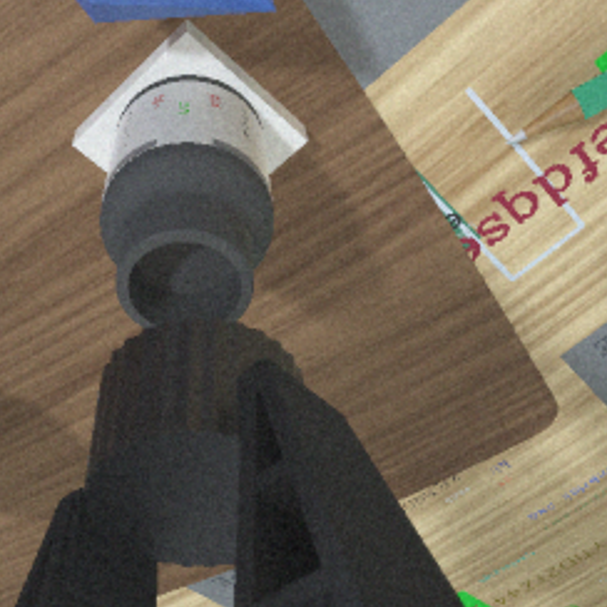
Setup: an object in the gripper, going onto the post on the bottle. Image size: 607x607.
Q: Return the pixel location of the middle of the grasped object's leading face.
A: x=202, y=393

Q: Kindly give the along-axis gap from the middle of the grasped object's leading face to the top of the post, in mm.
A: 36.5

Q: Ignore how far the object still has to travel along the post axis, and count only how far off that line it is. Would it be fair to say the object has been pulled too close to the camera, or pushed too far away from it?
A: pulled

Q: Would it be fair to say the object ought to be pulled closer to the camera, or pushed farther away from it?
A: pushed

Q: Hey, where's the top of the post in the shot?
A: x=184, y=288

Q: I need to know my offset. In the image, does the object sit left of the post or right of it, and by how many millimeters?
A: Right of it, 3.5 mm

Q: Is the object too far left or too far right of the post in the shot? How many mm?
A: Right, 3.5 mm

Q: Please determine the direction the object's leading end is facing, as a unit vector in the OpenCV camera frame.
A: [0.03, -0.50, 0.87]

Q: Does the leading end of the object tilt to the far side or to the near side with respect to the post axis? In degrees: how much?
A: 1 degree to the near side

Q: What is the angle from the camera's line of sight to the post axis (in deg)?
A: 38

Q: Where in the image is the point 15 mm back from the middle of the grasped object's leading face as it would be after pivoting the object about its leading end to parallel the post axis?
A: x=201, y=464

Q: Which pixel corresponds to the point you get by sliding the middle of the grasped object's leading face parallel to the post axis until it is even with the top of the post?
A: x=203, y=260
